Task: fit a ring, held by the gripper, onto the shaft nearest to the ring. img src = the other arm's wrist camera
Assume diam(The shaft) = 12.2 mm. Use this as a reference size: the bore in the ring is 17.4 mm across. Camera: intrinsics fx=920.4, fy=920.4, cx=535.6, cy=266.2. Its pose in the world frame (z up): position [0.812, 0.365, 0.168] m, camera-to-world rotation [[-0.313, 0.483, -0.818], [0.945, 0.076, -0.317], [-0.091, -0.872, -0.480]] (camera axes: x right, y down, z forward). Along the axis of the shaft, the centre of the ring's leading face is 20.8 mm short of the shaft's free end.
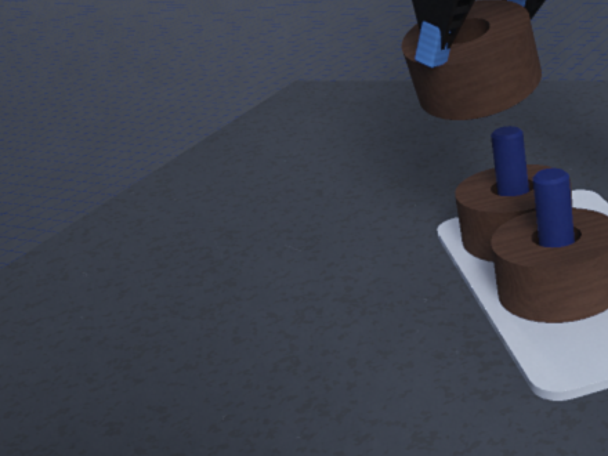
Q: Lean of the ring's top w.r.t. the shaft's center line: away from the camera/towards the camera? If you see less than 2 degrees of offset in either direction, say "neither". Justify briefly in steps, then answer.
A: Leading end at (480, 85)
20 mm back along its center line: (466, 34)
If it were straight, that would be at (473, 29)
The difference has a component of 3.0 px towards the camera
At about 0.73 px/mm, that's 3.0 / 0.73 = 4.1 mm
Its top leans asin(4.1 / 20) = 12° that way, so its leading end points away from the camera
Answer: towards

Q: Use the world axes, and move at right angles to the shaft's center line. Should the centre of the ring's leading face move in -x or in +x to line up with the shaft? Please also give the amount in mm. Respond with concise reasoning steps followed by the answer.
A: Move right ≈ 7.6 mm, along [-0.39, 0.92, 0.00]
Move away from the camera ≈ 7.2 mm, along [-0.92, -0.39, 0.00]
x: 7.6 × -0.39 + 7.2 × -0.92 = -9.6 mm
Answer: 9.6 mm -x

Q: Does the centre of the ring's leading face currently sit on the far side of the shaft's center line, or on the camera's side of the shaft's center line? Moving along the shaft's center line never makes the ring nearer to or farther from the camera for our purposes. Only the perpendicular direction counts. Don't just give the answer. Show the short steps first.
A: Leading end at (480, 85), shaft at (506, 130)
Gap along the axis ≈ 20.8 mm
Pushed straight on, it lands at (486, 139)
Its miss has a component of 6.9 px towards the camera
Scale that way ≈ 0.95 px/mm
Offset = 6.9 / 0.95 = 7.3 mm
Answer: camera's side

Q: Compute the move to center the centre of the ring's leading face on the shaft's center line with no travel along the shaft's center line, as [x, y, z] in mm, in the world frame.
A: [-9.6, 4.2, 0.0]

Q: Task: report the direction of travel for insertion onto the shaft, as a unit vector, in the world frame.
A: [0.00, 0.00, -1.00]

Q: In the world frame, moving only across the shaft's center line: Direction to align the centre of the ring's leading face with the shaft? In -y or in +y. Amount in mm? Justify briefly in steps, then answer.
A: Move right ≈ 7.6 mm, along [-0.39, 0.92, 0.00]
Move away from the camera ≈ 7.2 mm, along [-0.92, -0.39, 0.00]
y: 7.6 × 0.92 + 7.2 × -0.39 = 4.2 mm
Answer: 4.2 mm +y

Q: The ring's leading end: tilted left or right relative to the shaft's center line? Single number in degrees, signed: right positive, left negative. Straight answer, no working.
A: 7

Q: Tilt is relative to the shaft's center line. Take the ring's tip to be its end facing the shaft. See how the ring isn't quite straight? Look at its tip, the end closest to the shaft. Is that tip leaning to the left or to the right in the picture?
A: Right

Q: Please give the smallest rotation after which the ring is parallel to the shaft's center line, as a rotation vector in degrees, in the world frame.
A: [-2, -14, 0]
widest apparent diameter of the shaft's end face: 26 px
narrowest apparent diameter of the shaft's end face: 9 px
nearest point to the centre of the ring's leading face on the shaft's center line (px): (500, 76)
